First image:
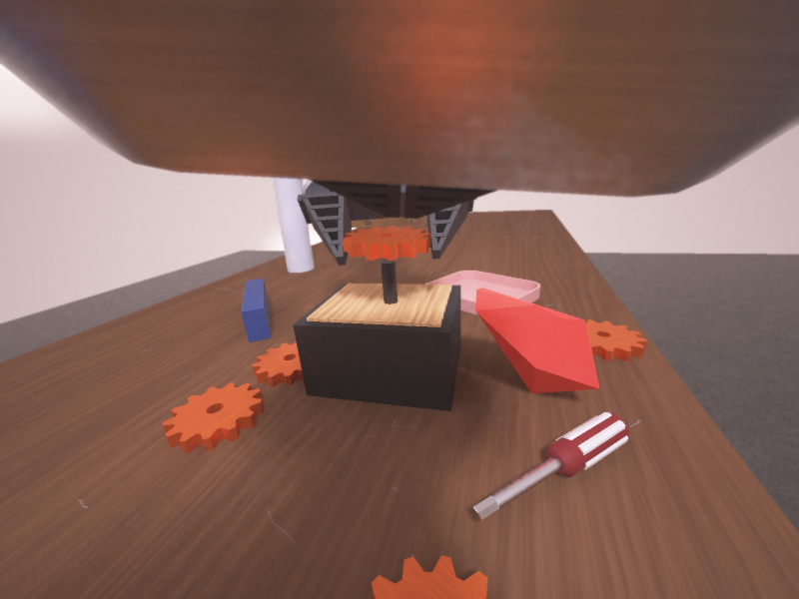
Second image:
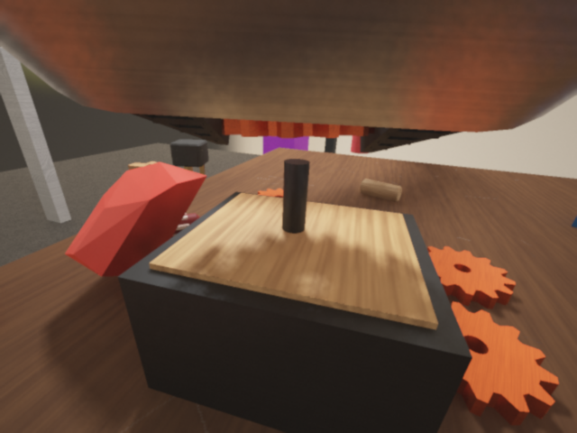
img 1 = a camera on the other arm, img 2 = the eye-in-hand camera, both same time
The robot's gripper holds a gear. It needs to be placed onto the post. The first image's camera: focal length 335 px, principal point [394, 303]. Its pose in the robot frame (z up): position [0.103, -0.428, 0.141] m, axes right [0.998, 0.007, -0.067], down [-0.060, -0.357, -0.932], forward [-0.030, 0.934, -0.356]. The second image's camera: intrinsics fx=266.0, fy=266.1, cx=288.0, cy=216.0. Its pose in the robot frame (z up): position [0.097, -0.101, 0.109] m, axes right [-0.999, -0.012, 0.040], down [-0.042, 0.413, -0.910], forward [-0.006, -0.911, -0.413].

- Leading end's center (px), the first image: [387, 247]
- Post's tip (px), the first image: [387, 261]
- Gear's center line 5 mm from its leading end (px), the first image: [386, 240]
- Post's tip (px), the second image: [297, 161]
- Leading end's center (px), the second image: [297, 132]
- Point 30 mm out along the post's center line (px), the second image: [301, 74]
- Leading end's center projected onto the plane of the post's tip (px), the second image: [295, 159]
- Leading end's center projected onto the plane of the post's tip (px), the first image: [388, 263]
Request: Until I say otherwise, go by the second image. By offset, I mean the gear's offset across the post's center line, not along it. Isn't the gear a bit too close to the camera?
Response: No
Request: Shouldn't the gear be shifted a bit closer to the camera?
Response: Yes
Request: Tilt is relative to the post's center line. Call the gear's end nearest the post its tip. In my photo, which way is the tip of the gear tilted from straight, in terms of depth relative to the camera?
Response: Toward the camera
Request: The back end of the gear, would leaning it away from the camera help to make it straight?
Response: No
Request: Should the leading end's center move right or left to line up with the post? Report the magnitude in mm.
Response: Right, 1 mm
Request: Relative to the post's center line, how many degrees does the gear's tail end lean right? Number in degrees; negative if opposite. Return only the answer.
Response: -3
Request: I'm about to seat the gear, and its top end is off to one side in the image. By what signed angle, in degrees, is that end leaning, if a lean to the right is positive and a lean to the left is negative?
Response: -3°
